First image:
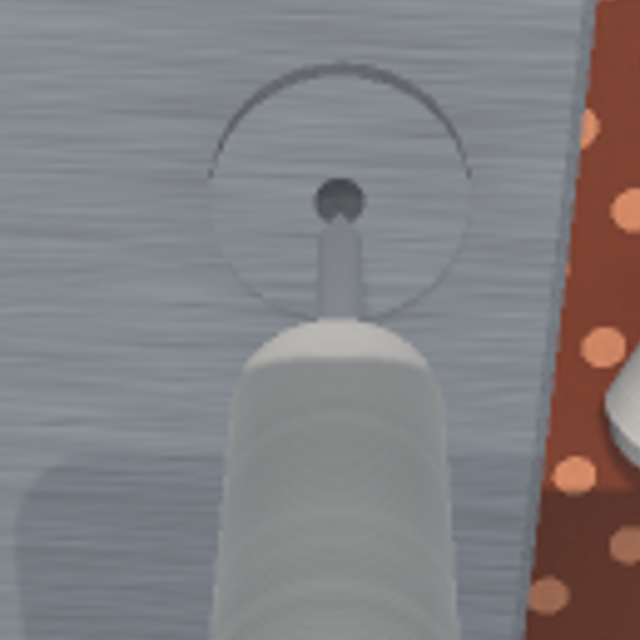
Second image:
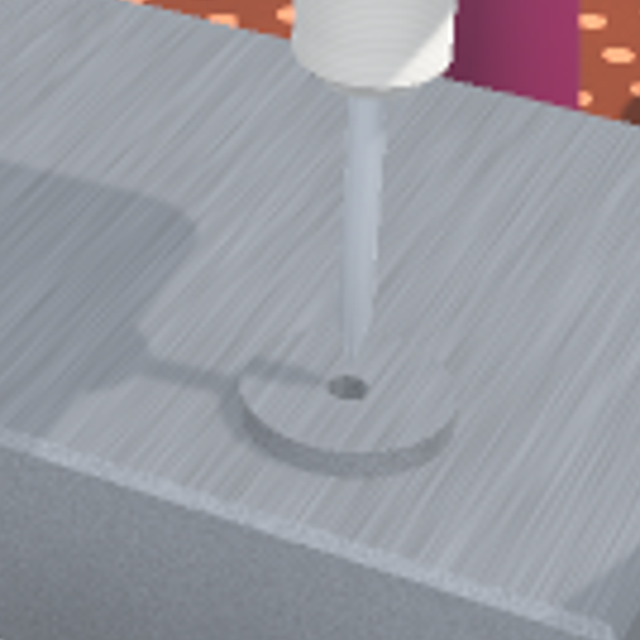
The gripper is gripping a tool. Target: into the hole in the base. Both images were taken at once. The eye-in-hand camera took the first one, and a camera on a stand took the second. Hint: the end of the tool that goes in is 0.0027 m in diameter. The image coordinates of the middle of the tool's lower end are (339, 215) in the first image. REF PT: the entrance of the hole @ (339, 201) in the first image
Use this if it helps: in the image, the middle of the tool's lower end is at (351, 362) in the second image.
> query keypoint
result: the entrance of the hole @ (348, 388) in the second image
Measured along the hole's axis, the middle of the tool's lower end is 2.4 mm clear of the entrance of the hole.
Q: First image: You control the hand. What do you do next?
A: It's lined up and straight, so push it straight in.
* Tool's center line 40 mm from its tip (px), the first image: (335, 543)
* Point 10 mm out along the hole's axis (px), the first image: (340, 268)
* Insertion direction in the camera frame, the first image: [0.00, -0.56, 0.83]
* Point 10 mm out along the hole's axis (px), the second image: (354, 276)
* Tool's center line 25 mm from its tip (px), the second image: (369, 71)
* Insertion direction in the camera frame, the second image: [0.01, 0.91, 0.42]
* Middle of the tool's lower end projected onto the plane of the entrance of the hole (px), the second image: (349, 388)
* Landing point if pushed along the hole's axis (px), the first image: (339, 200)
